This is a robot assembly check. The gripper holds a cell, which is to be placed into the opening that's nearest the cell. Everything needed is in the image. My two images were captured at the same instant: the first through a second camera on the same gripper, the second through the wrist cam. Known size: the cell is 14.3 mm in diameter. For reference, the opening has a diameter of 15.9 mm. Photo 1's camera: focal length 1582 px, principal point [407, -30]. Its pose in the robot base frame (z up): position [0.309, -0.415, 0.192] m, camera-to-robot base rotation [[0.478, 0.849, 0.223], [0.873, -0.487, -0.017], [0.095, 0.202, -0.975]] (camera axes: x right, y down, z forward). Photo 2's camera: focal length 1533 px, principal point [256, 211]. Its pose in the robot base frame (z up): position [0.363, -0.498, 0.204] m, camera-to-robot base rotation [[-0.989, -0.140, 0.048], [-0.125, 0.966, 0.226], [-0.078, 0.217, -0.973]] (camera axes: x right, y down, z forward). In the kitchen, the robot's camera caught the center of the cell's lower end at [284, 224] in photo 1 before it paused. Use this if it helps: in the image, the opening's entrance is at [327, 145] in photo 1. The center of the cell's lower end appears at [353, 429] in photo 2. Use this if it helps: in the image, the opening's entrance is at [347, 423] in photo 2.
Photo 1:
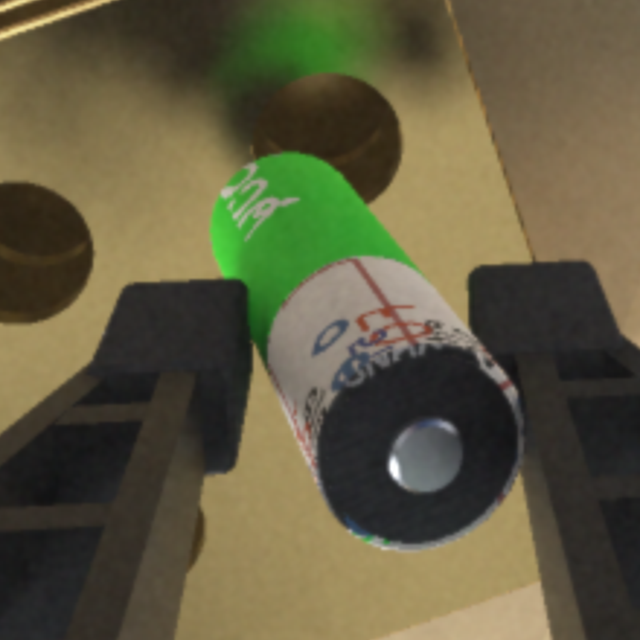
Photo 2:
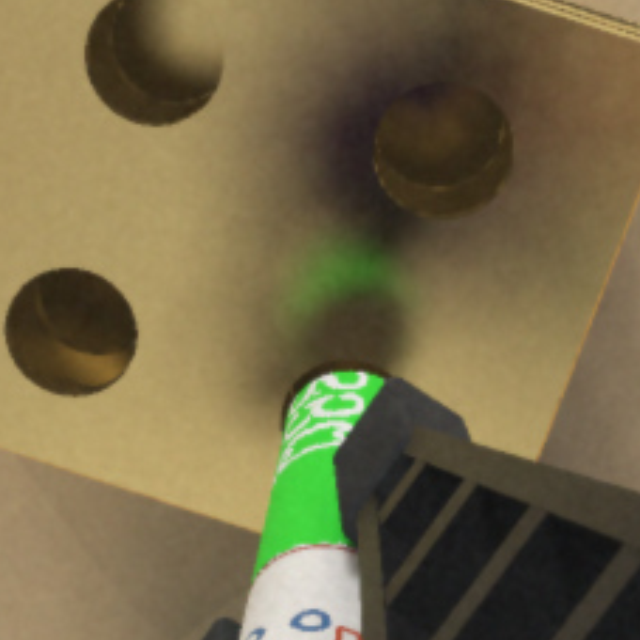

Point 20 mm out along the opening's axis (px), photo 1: [337, 212]
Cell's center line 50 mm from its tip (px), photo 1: [424, 450]
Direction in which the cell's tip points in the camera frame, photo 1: [-0.26, -0.14, 0.96]
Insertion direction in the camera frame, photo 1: [-0.09, -0.20, 0.97]
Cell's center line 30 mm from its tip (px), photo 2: [330, 599]
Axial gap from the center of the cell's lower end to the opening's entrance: 1.61 cm
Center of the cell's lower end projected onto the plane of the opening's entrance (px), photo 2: [355, 380]
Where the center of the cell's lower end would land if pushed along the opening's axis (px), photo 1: [281, 169]
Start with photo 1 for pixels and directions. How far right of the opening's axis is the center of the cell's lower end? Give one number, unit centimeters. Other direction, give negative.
-0.51
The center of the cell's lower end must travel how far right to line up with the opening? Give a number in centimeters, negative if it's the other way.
+0.51
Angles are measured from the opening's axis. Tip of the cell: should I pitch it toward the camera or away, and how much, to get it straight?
Toward, 2.6°
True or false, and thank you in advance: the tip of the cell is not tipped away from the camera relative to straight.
False
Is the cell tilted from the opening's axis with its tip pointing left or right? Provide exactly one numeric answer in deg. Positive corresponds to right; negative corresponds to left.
-9.6
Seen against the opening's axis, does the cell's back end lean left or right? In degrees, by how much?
Right, 9.6°
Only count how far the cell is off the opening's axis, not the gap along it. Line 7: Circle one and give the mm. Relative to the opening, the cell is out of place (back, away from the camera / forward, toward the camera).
Back, away from the camera, 2.1 mm
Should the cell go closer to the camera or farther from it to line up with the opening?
Closer
